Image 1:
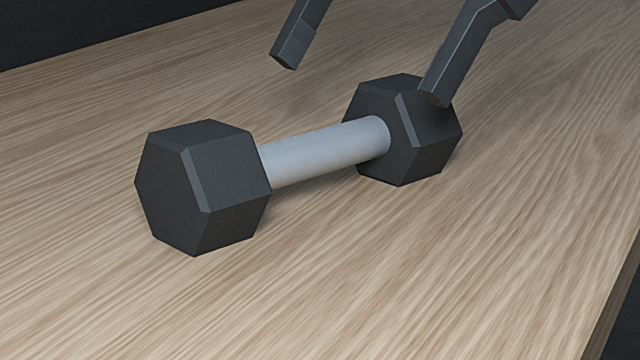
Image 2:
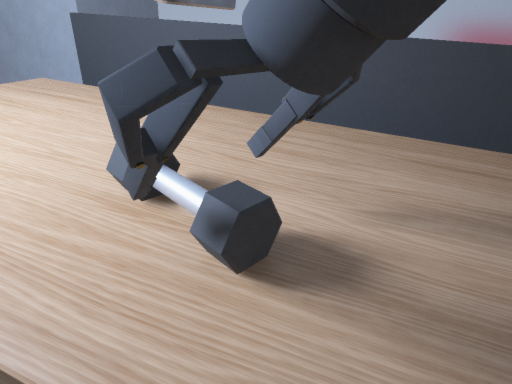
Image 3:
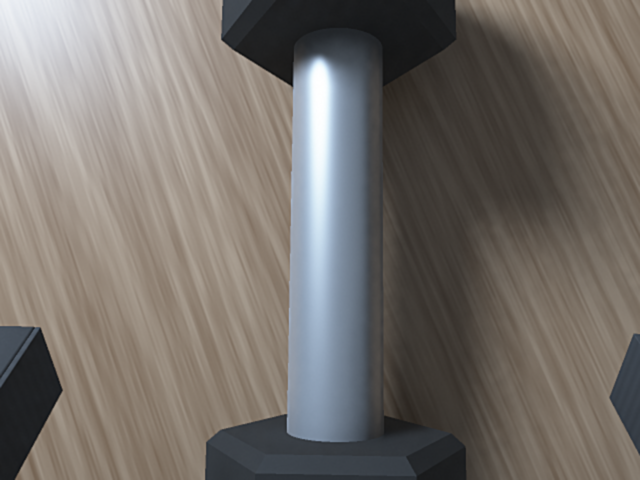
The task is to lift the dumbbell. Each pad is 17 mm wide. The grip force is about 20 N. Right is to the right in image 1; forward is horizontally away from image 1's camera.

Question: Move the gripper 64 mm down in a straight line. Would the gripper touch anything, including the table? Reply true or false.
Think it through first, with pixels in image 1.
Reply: Path of the gripper's tip: (351, 79) to (351, 190)
Height above the table: 64 mm to 0 mm
After 60 mm, a finger hits the table at (295, 166).
Answer: true
